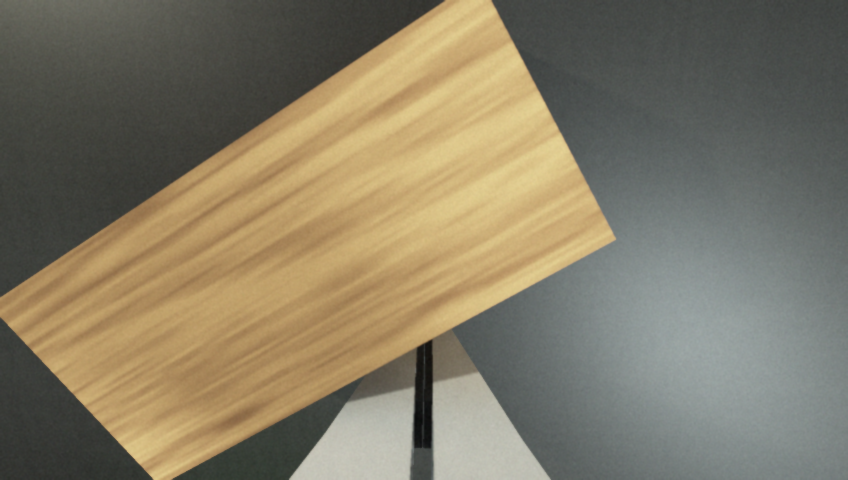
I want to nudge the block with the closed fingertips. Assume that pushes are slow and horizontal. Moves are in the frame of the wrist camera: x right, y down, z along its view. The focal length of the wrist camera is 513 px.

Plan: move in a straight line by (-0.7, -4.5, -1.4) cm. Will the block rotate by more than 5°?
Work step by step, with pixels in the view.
The push goes from (424, 346) to (399, 193).
In the view, it goes mostly up.
The center of mass is at (325, 227). Projected to the push's height, it's at (337, 209).
The push's line passes right of the center of mass.
Pushing up, right of the center of mass, turns it counterclockwise.
Answer: Yes.

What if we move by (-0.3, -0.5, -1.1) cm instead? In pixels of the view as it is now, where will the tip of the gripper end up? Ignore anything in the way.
(414, 337)
